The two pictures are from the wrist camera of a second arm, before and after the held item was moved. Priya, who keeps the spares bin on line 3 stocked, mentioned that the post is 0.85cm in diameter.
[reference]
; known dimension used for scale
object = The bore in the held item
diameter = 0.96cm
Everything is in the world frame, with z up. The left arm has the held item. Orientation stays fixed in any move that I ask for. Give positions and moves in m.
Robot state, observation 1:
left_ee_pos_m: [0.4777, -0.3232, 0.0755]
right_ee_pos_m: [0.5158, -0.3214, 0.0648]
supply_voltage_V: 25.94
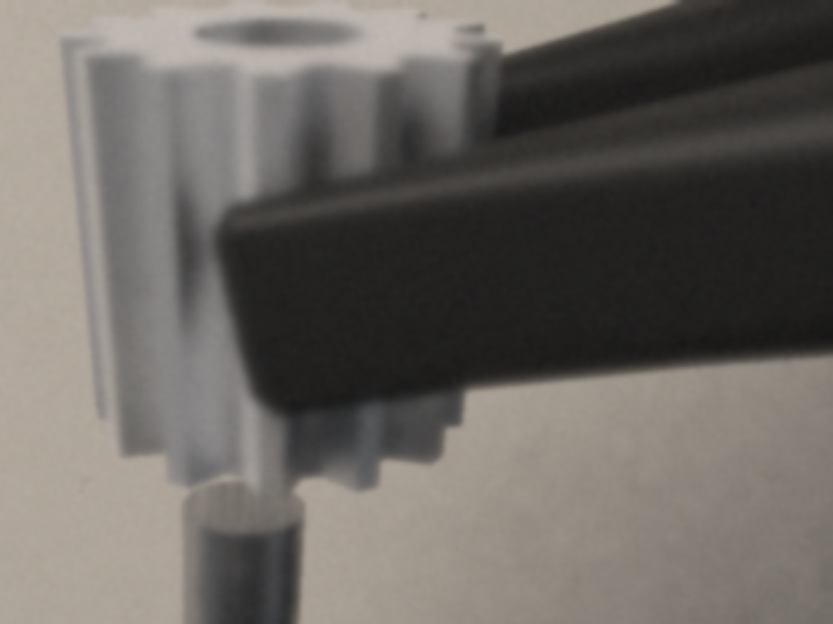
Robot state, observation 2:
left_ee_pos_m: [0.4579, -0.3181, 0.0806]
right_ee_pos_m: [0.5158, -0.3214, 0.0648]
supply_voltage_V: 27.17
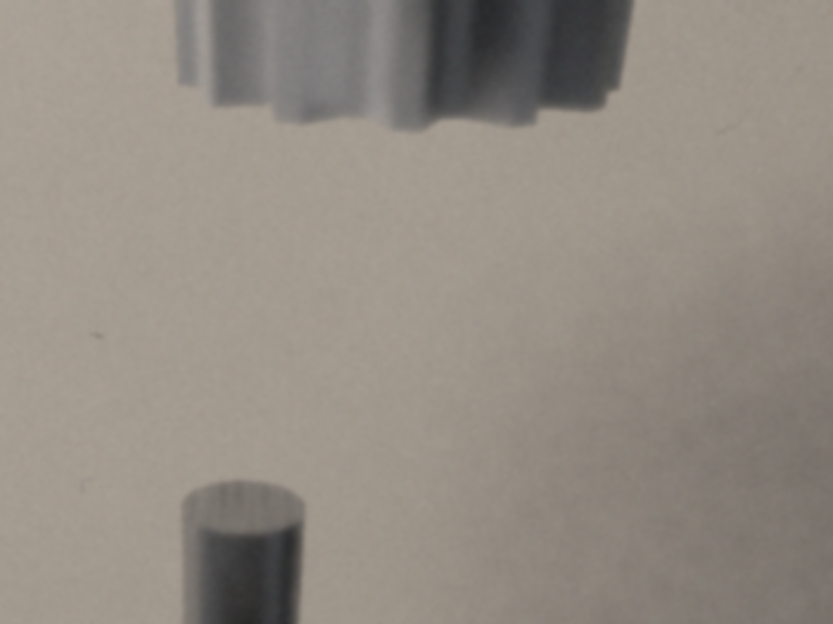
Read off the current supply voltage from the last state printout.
27.17 V
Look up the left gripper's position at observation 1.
[0.4777, -0.3232, 0.0755]
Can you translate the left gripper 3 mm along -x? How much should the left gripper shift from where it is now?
[-0.0030, 0.0000, 0.0000]
